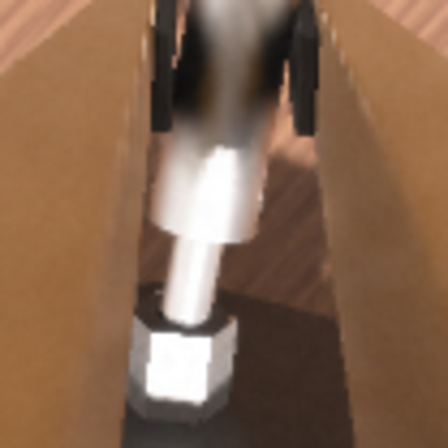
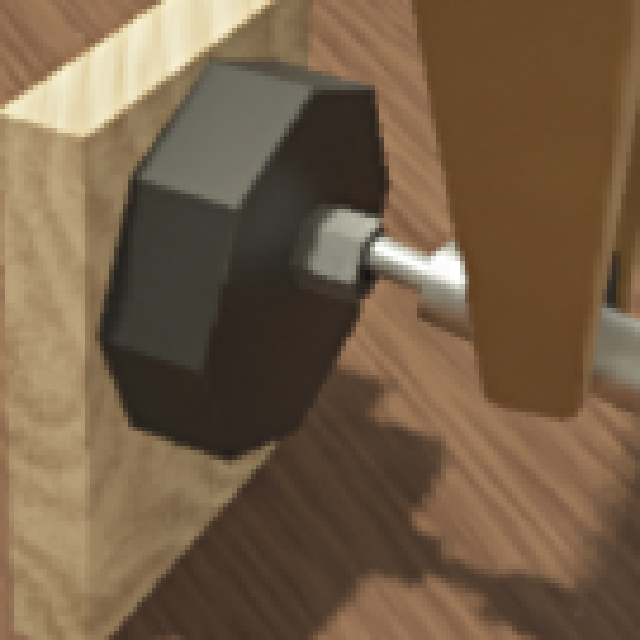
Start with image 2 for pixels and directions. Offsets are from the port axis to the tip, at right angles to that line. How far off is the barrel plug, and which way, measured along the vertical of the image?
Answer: 1.5 mm toward the top

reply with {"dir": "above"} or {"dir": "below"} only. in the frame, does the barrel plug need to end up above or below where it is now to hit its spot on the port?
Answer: {"dir": "below"}

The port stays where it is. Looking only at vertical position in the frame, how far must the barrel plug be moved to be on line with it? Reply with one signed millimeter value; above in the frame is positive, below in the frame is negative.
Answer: -1.5 mm

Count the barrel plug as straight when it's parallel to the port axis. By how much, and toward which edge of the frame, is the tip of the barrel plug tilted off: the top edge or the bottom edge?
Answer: 6° toward the top edge

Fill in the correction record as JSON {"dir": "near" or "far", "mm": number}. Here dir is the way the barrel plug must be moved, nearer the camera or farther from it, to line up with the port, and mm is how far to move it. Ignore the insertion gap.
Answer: {"dir": "far", "mm": 1.2}

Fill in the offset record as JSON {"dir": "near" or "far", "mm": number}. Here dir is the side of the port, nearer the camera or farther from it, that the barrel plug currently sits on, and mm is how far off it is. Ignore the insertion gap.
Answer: {"dir": "near", "mm": 1.2}
